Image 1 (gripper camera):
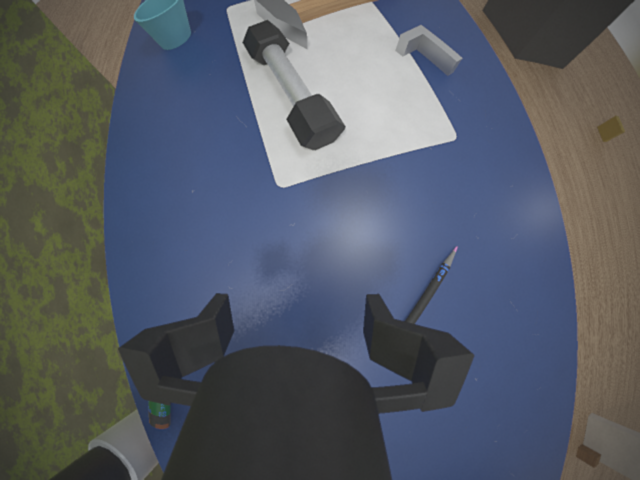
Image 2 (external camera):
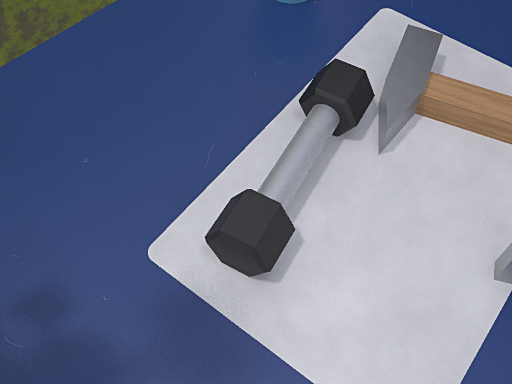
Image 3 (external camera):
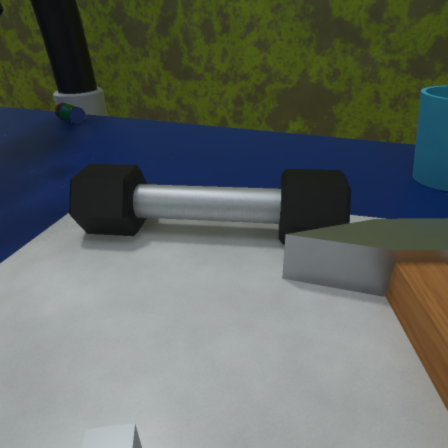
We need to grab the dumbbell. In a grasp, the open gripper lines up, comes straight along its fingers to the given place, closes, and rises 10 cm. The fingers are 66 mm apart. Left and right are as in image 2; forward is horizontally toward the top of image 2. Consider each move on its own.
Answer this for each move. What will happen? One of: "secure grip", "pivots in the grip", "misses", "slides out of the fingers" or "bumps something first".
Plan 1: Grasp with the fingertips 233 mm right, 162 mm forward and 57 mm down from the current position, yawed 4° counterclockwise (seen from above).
misses
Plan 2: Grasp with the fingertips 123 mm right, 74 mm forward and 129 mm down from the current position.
slides out of the fingers
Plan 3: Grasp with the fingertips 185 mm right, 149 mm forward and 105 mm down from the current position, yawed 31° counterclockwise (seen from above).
slides out of the fingers
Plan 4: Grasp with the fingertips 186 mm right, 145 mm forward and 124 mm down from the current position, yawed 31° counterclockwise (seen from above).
secure grip
